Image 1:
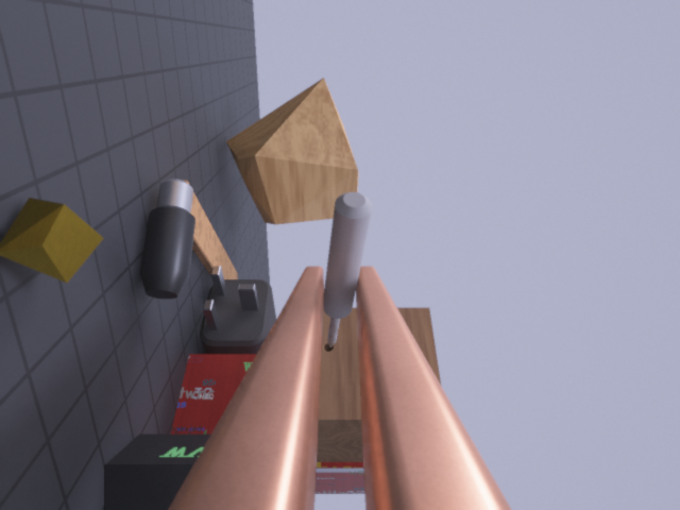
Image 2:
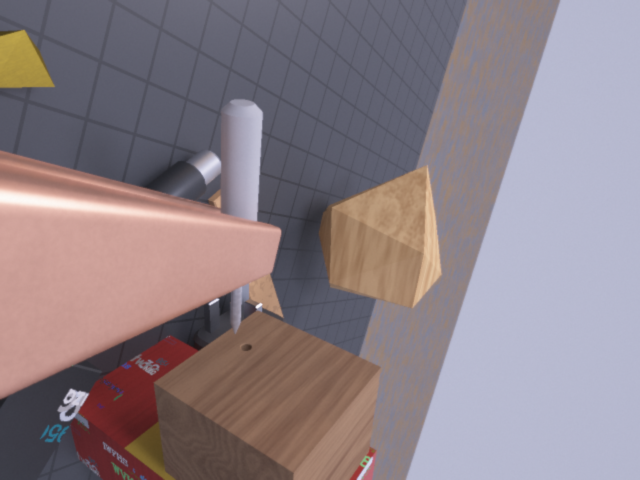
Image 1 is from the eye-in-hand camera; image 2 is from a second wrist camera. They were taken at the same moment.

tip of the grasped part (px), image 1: (330, 346)
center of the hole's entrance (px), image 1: (328, 347)
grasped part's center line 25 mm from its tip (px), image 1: (337, 307)
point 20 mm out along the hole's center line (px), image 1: (327, 316)
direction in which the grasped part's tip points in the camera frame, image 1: [-0.10, 0.65, 0.75]
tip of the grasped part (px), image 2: (235, 333)
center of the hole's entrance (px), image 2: (246, 347)
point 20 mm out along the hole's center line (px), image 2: (245, 296)
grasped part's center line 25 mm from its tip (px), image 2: (237, 268)
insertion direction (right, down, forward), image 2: [-0.06, 0.90, 0.44]
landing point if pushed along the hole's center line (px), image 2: (235, 358)
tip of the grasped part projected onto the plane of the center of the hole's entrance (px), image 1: (331, 361)
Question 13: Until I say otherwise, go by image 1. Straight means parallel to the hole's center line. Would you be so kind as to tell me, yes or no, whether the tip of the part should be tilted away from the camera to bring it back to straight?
No
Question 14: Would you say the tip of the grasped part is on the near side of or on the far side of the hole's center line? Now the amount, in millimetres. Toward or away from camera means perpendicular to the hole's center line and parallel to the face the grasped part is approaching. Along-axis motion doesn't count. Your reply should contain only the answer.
near side, 6 mm
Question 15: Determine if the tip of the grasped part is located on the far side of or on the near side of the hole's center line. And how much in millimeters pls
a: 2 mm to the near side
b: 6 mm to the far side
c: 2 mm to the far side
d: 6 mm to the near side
d
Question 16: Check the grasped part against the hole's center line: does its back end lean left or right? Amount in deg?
right, 5°
